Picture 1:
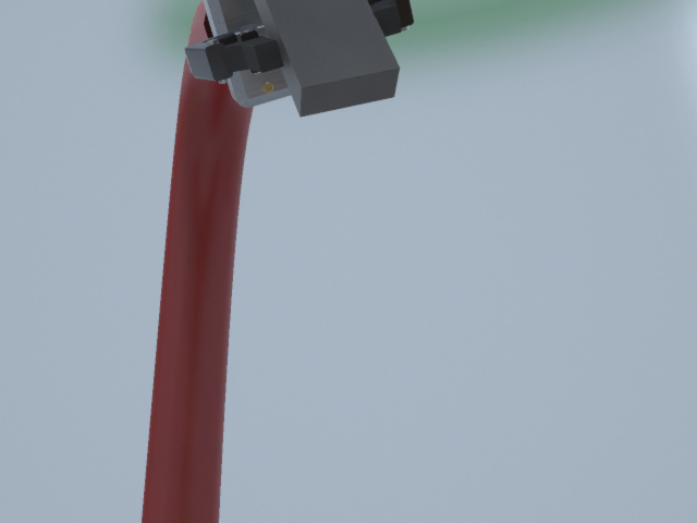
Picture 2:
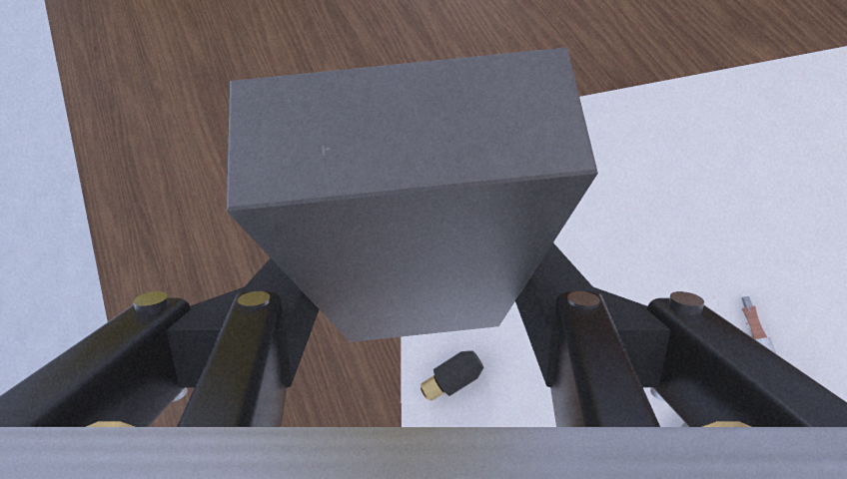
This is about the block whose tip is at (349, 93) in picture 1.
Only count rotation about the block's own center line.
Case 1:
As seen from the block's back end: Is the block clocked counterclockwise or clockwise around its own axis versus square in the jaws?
Counterclockwise
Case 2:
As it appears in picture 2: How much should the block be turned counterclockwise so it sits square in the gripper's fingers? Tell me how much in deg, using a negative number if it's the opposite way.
-6
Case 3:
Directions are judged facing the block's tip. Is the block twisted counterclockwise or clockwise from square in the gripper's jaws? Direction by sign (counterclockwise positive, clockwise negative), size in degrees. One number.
-6
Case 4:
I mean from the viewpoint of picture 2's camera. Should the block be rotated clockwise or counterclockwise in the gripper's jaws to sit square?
Clockwise
